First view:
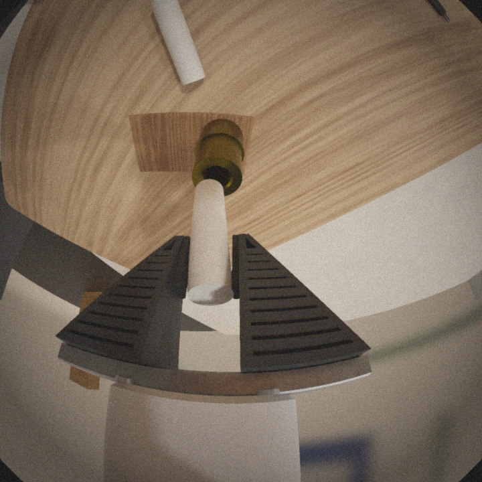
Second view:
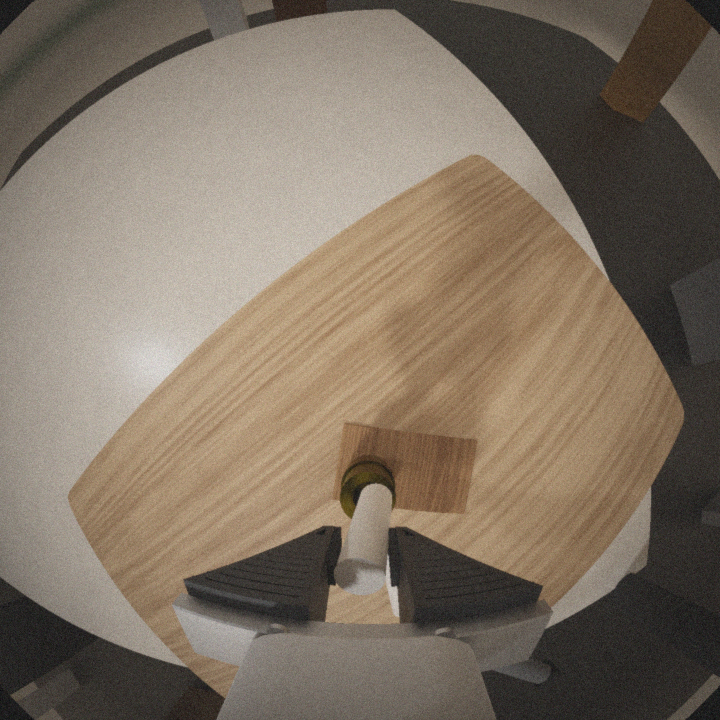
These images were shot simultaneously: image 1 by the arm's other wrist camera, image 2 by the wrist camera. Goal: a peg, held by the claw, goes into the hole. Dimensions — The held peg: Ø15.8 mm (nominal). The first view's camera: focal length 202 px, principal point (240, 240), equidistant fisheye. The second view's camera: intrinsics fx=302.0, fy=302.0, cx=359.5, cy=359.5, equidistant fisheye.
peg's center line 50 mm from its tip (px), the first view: (209, 263)
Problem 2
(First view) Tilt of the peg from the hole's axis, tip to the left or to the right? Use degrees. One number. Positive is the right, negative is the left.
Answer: -4
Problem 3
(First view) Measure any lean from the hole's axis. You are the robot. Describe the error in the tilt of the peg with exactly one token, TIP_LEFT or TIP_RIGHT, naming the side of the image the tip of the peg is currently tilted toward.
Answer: TIP_LEFT
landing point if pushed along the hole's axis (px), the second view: (375, 494)
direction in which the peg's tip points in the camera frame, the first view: [-0.12, -0.72, 0.68]
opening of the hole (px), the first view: (216, 178)
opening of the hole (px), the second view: (367, 498)
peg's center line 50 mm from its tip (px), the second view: (364, 553)
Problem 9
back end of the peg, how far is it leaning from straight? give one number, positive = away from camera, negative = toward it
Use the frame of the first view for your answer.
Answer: -9°
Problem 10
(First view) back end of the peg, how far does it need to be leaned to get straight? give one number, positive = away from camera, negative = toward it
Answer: +9°
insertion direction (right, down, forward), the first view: [-0.02, -0.82, 0.57]
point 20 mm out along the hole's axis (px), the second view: (367, 510)
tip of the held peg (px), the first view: (209, 191)
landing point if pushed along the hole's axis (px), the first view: (210, 182)
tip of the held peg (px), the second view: (376, 498)
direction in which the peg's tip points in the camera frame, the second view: [0.13, 0.04, 0.99]
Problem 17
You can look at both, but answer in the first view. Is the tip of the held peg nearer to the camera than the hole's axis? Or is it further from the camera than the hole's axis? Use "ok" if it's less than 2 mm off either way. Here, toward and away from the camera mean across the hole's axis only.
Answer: further
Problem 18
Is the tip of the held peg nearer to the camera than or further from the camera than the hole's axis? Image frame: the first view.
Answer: further
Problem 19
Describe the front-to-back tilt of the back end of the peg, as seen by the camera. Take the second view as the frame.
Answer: Leaning away from the camera
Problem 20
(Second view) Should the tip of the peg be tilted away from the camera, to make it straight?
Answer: Yes
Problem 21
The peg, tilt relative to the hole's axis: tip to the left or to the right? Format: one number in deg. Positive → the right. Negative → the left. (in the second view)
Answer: 6
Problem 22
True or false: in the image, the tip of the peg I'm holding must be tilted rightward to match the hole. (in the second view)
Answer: False
